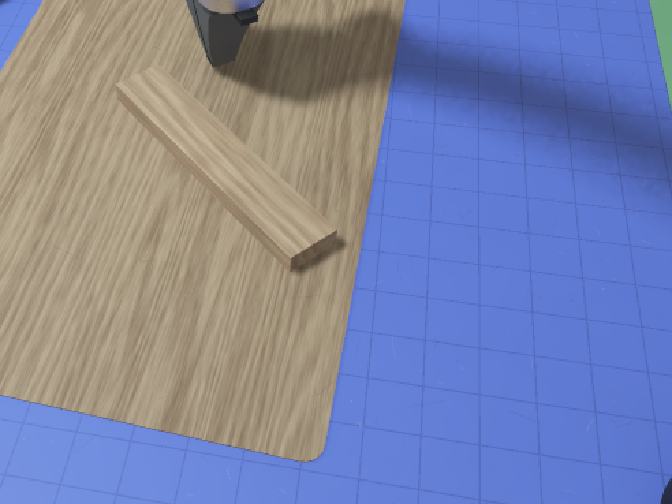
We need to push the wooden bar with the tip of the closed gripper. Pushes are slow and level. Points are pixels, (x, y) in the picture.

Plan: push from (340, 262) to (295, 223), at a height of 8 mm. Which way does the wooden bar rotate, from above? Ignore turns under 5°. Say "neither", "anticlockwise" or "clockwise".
neither
